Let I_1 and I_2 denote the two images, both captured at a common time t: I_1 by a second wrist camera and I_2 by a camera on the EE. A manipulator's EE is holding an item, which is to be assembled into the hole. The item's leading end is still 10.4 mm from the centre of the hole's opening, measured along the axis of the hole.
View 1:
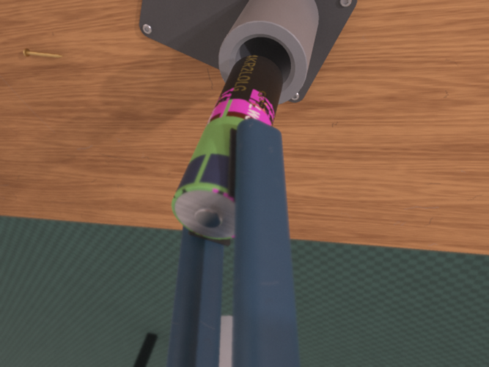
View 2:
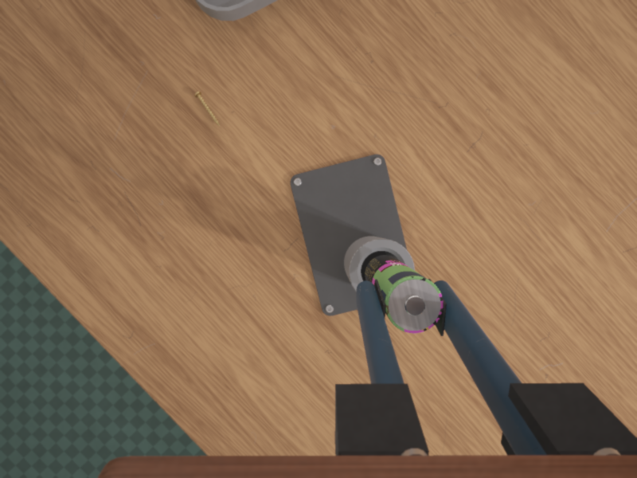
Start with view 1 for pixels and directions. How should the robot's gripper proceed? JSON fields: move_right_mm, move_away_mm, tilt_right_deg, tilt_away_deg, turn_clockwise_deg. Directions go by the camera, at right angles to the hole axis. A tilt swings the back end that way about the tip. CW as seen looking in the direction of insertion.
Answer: {"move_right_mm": -0.1, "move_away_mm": -0.3, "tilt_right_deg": -2, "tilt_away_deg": -1, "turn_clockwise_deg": 0}
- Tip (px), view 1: (256, 80)
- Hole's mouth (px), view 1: (261, 67)
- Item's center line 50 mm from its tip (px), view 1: (226, 165)
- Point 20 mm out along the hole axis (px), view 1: (251, 92)
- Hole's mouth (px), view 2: (381, 271)
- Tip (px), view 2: (384, 274)
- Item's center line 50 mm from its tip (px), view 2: (403, 293)
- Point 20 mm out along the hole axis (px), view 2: (387, 276)
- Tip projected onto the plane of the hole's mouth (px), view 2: (381, 271)
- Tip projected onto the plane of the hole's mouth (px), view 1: (261, 67)
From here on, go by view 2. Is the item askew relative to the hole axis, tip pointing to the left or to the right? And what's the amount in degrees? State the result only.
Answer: 0°
